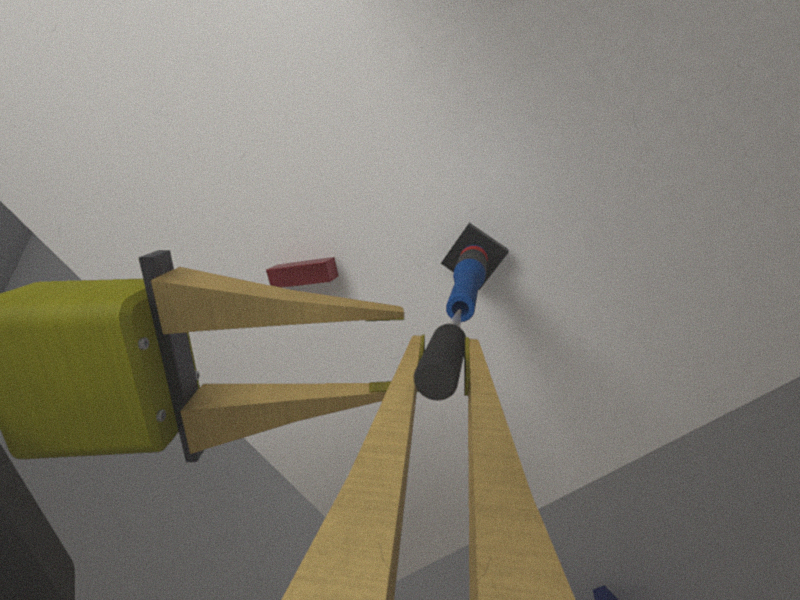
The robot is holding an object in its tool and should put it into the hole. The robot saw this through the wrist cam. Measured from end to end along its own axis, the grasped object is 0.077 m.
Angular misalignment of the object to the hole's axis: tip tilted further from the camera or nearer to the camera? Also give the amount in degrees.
6 degrees further

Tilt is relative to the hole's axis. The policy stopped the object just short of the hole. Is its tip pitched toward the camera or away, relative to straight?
Its tip is pitched away from the camera.

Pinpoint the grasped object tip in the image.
(459,311)

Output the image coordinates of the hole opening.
(460,309)

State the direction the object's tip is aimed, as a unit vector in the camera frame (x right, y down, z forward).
[0.23, -0.21, 0.95]

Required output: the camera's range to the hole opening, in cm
18.1 cm

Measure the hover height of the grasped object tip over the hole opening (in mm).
3.3
